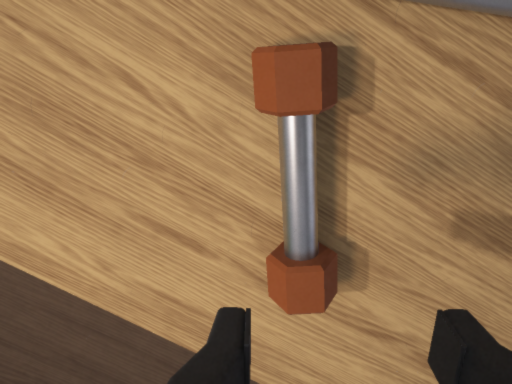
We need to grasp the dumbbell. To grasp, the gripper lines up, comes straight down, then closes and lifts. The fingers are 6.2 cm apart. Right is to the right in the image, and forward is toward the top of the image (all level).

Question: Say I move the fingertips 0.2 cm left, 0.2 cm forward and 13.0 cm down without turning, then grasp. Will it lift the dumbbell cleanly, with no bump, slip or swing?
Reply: No.

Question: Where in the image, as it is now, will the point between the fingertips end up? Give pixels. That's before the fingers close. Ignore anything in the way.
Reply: [300, 194]

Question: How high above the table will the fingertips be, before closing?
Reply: 3.0 cm
